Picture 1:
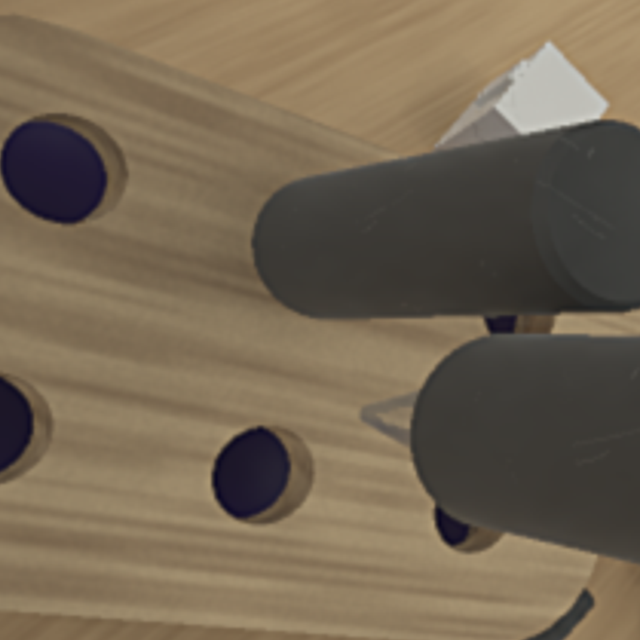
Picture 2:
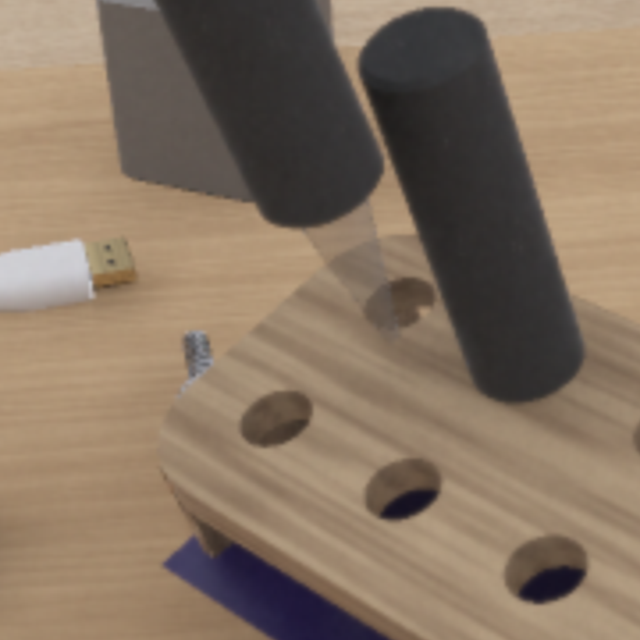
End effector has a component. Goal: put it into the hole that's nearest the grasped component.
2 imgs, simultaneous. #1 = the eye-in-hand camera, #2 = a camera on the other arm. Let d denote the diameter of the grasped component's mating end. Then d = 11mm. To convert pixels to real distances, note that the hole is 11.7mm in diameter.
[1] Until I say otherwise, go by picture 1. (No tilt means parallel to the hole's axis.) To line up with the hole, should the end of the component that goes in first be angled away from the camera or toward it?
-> toward
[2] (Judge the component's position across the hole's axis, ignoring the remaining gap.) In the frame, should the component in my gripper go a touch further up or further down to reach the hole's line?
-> down
